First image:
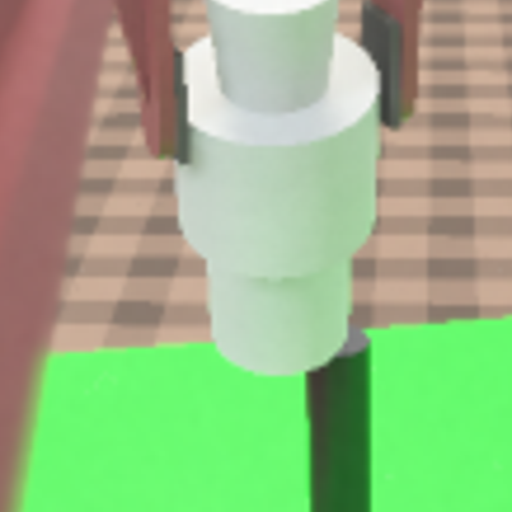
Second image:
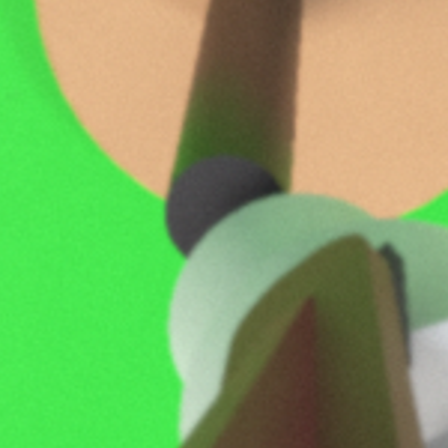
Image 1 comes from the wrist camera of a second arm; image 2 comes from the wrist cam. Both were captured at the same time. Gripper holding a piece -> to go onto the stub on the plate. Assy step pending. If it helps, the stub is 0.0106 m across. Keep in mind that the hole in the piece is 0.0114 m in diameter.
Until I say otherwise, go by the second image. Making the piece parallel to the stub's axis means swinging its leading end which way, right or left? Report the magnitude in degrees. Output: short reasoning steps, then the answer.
Leading end at [295, 318]
10 mm back along its center line: [326, 354]
If it were straight, that would be at [293, 369]
The difference has a component of 31.5 px right
At about 12.64 px/mm, that's 31.5 / 12.64 = 2.5 mm
Its back end leans asin(2.5 / 10) = 14° that way, so its leading end points left
=> Right, 14 degrees
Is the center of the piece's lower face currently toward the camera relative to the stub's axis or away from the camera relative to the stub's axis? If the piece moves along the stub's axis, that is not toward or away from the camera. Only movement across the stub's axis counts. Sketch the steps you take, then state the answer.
The second image: leading end at [295, 318], stub at [226, 216]
The first image: leading end at [279, 327], stub at [337, 339]
Let g be the gap along the axis, d the offset away from the second image's camera, and s the offset to the right in the second image
s ≈ 6.5 mm
In the second image it looks 7.6 mm out along the axis: 0.36 g + 0.93 d - 0.05 s = 7.6
In the first image it looks 2.2 mm out along the axis: 0.88 g + 0.2 d - 0.44 s = 2.2
Solving: g = 4.2 mm, d = 6.9 mm
=> Away
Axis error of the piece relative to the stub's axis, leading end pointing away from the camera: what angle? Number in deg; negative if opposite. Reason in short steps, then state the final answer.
Leading end at [295, 318]
10 mm back along its center line: [326, 354]
If it were straight, that would be at [293, 369]
The difference has a component of 15.6 px toward the camera
At about 11.5 px/mm, that's 15.6 / 11.5 = 1.4 mm
Its back end leans asin(1.4 / 10) = 8° that way, so its leading end points away from the camera
=> 8
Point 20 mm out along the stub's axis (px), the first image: [334, 226]
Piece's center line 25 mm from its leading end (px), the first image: [276, 206]
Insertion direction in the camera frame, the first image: [0.03, 0.89, 0.46]
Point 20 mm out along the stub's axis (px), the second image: [213, 311]
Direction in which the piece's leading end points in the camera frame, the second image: [-0.26, -0.35, 0.90]
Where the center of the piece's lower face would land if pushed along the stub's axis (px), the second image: [296, 299]
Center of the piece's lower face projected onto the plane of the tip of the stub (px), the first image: [280, 350]
